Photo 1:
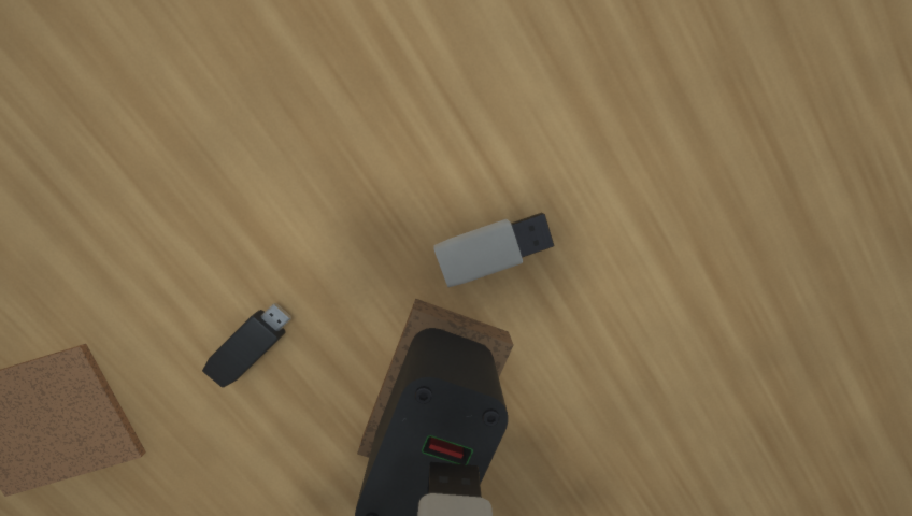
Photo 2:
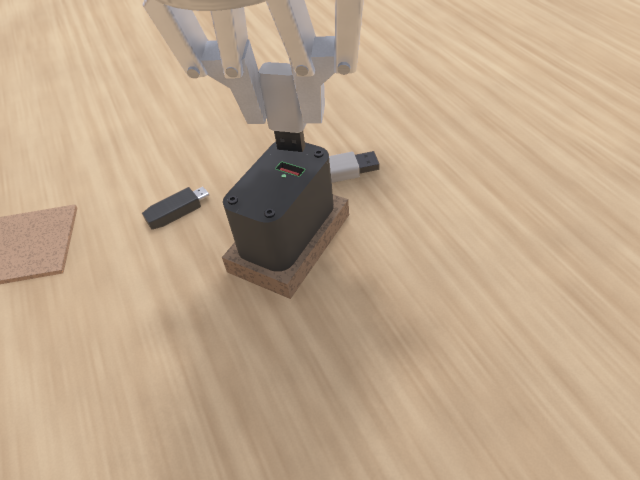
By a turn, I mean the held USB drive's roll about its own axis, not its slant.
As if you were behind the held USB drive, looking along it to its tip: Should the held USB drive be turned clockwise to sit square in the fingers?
No
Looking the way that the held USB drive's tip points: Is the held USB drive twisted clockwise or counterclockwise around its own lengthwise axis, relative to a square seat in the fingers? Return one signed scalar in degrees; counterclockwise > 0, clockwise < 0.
-7
